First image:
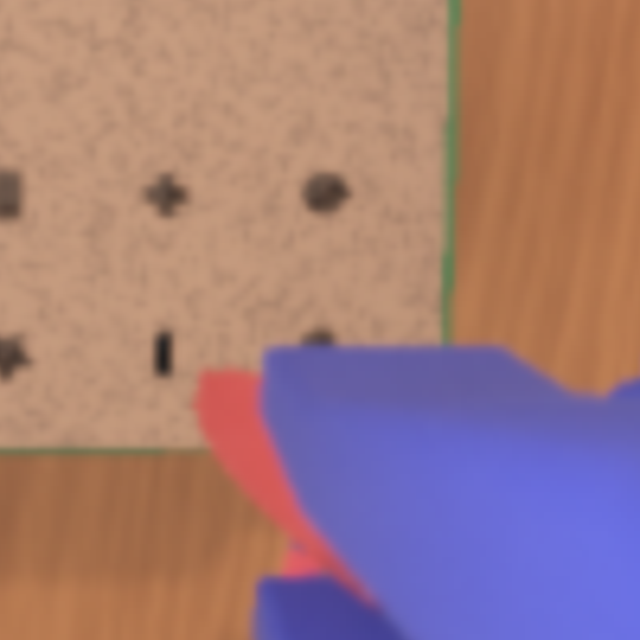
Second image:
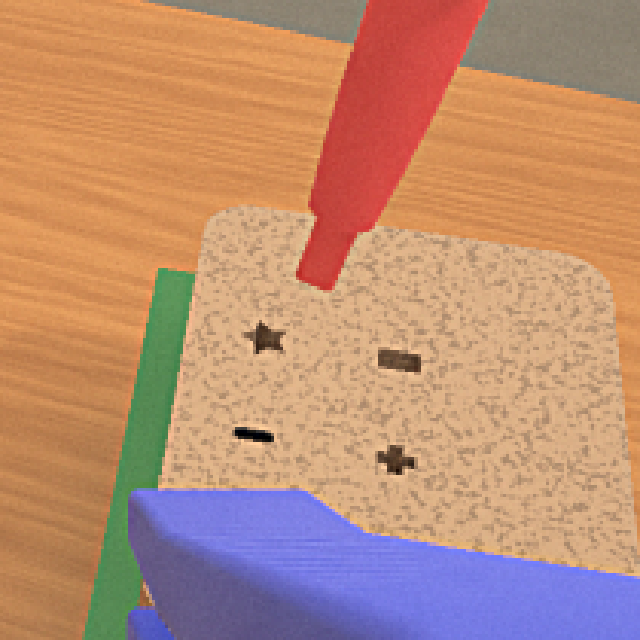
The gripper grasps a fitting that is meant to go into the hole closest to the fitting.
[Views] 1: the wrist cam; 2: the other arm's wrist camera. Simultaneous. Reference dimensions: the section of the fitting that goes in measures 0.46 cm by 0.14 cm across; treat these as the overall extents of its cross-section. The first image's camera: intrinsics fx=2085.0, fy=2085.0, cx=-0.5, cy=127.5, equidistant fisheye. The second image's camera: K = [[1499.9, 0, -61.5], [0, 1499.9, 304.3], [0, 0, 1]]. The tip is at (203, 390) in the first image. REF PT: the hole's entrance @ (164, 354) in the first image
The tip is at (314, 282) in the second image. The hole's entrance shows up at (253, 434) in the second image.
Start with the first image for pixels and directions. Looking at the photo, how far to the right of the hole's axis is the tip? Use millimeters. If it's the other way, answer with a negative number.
1.1
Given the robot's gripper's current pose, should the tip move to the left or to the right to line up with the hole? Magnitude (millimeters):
1.1 mm left
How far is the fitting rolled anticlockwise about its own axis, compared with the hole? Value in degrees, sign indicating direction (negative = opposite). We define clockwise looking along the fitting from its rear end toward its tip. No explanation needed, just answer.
-12
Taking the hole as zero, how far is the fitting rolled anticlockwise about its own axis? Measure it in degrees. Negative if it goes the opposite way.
-12
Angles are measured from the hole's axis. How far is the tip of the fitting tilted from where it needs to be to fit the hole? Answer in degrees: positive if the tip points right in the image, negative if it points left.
-4°
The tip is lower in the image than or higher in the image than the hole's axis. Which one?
Higher
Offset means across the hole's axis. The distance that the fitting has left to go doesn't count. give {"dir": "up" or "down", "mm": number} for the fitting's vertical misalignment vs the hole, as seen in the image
{"dir": "up", "mm": 2.8}
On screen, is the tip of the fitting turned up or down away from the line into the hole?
down
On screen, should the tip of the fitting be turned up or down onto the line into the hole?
up
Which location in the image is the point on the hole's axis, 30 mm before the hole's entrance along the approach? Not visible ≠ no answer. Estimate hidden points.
(193, 422)
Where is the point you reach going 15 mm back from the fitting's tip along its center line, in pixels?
(235, 414)
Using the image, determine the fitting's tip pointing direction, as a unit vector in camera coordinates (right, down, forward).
[-0.09, -0.02, 1.00]
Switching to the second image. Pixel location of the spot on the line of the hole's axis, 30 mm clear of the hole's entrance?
(291, 263)
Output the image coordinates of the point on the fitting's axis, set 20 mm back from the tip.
(364, 155)
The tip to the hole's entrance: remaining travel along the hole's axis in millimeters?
28.7 mm
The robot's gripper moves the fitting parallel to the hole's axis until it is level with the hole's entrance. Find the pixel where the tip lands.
(275, 444)
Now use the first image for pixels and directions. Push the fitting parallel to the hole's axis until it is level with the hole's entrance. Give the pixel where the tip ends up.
(174, 329)
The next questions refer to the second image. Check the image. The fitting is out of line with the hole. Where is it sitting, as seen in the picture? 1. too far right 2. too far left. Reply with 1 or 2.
1
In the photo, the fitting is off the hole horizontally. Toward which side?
The right side
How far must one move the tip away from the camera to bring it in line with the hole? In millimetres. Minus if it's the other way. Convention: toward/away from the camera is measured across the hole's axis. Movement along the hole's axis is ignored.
0.8
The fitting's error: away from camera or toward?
Toward the camera.
